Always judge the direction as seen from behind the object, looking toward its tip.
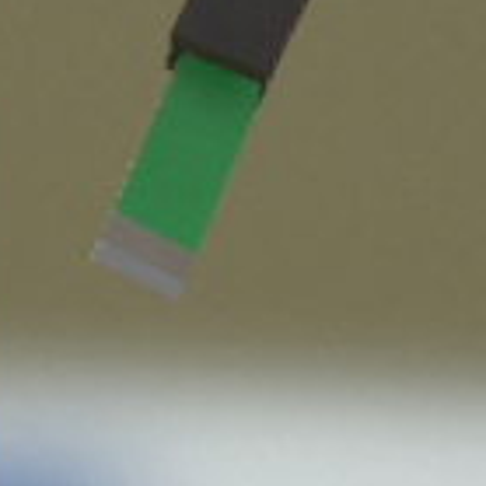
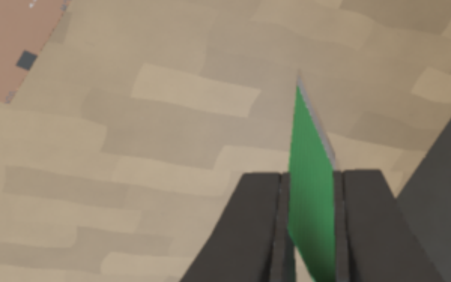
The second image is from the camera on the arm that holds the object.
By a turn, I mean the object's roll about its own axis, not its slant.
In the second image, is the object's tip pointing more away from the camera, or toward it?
away
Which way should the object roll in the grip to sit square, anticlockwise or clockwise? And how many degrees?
20 deg clockwise
